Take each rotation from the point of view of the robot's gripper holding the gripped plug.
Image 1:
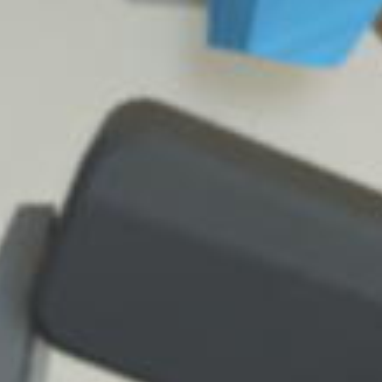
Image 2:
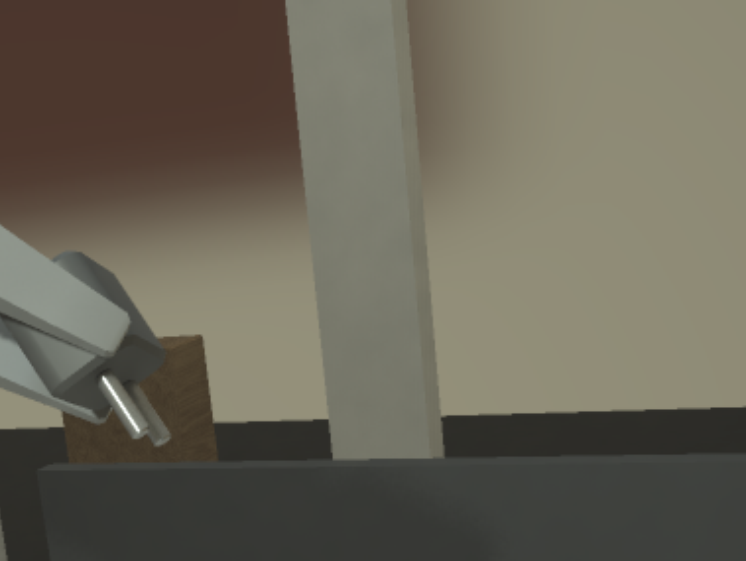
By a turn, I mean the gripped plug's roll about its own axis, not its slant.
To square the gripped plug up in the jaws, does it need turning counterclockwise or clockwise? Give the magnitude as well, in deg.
Counterclockwise, 23°
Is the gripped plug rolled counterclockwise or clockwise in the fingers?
Clockwise
